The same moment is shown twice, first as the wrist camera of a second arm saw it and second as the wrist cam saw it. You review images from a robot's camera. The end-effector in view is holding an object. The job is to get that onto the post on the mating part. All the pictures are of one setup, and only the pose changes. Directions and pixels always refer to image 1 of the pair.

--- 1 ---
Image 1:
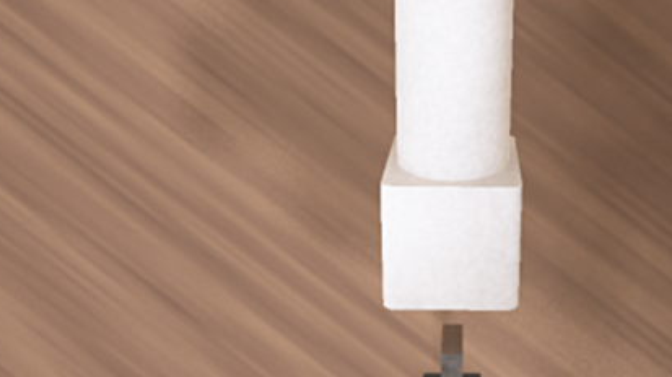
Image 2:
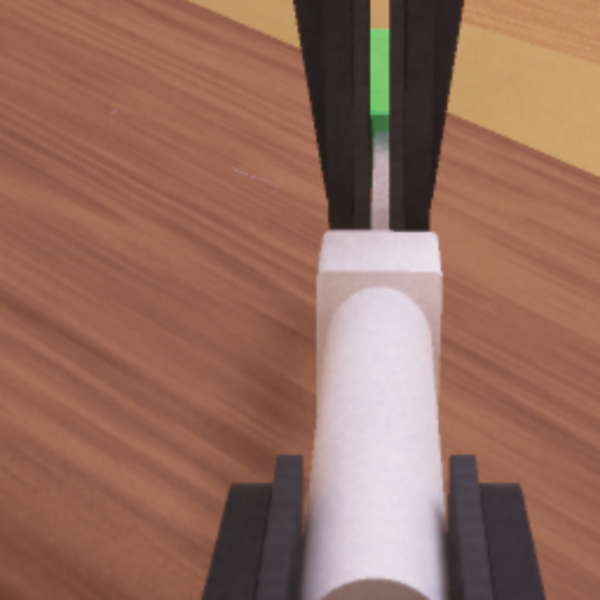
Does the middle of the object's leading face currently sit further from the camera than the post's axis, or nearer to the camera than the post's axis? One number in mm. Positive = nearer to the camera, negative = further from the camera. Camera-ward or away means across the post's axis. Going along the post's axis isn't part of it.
0

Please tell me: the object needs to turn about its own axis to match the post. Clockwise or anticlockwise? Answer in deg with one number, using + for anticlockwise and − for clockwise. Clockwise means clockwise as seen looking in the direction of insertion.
0

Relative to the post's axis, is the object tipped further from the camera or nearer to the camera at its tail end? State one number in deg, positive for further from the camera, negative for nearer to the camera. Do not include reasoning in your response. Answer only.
0
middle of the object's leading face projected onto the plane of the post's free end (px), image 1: (452, 338)
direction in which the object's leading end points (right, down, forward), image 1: [-0.02, 0.95, 0.32]

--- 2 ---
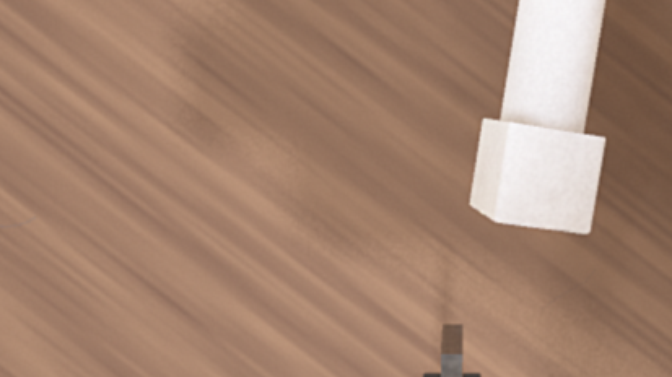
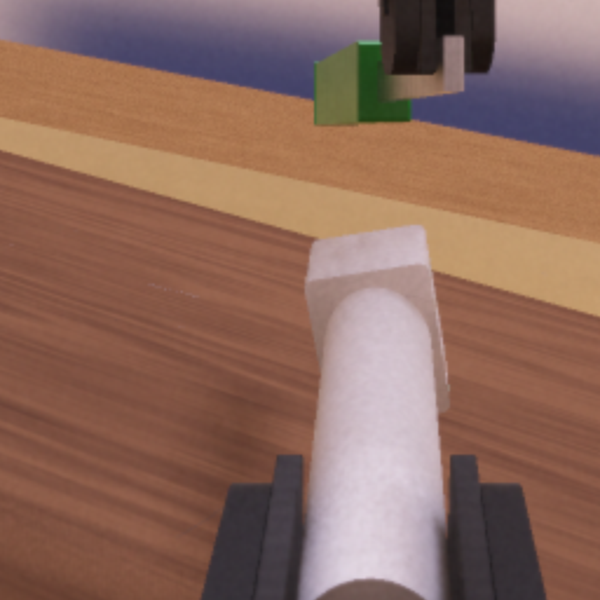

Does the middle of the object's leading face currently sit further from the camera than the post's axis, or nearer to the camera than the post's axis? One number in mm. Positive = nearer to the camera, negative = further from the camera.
-30

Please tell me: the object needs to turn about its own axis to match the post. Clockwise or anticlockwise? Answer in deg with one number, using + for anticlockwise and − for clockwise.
-10

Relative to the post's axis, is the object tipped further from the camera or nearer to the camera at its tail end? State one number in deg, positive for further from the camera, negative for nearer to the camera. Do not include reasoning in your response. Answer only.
15
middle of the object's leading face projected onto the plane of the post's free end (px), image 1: (525, 240)
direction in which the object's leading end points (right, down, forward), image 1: [-0.16, 0.99, 0.06]
